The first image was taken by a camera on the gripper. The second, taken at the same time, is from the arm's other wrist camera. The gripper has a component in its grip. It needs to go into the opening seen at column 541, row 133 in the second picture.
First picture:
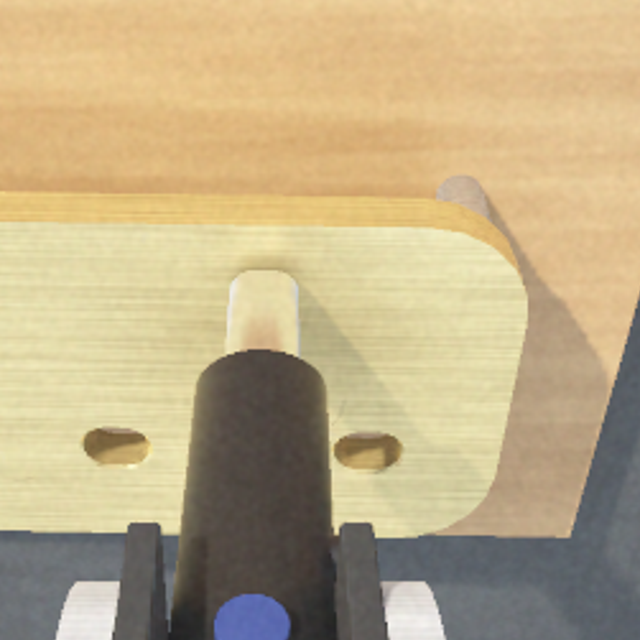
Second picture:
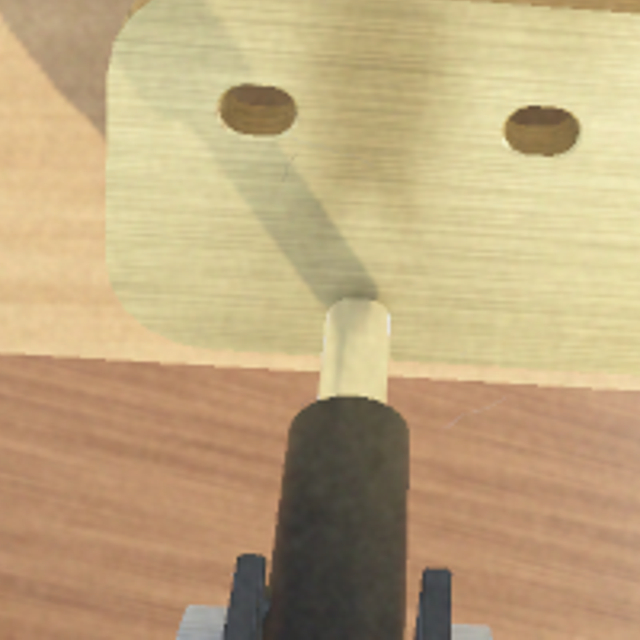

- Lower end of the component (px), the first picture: [264, 289]
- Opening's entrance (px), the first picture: [116, 448]
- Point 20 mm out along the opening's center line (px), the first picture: [89, 592]
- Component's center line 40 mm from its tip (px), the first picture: [253, 632]
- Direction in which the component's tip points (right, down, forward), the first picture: [0.03, -0.62, 0.79]
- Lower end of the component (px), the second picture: [358, 316]
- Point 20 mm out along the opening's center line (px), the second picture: [559, 268]
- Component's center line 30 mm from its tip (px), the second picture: [338, 576]
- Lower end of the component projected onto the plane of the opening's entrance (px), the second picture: [359, 308]
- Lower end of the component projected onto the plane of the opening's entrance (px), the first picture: [264, 282]

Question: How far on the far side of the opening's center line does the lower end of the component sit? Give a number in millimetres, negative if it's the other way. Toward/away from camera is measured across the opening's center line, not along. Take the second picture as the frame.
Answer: +21.2

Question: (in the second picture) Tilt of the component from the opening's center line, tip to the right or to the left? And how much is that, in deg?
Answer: 0°

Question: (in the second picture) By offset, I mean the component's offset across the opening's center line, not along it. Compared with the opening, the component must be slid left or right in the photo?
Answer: Right

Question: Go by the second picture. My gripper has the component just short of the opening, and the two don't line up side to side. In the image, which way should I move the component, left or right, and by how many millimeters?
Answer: Right, 19.1 mm

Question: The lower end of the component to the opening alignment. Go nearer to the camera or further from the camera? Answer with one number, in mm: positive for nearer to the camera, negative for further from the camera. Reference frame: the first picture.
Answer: -25.2
